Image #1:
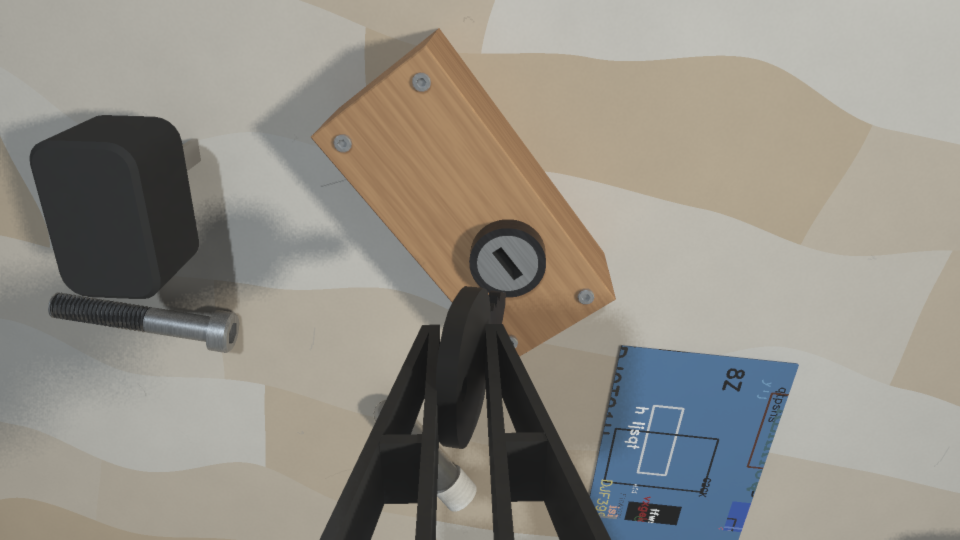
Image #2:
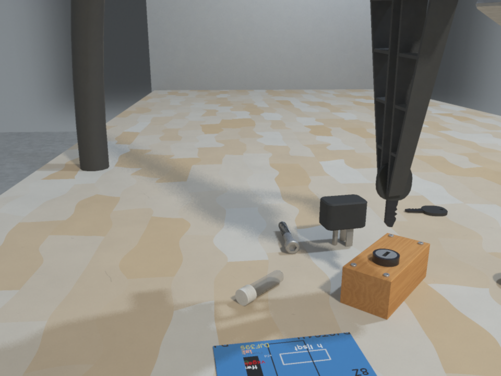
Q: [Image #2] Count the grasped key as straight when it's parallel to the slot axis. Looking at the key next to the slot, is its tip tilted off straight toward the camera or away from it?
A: Its tip is tilted off toward the camera.
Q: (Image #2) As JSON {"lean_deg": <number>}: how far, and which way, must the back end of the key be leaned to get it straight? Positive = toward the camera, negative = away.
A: {"lean_deg": 11}
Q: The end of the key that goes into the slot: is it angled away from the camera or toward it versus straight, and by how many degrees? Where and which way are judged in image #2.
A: Toward the camera, 11°
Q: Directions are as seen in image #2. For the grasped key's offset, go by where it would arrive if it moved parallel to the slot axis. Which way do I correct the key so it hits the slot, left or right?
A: left
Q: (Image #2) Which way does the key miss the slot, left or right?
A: right
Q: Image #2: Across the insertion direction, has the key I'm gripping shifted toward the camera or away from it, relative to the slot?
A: It has shifted away from the camera.
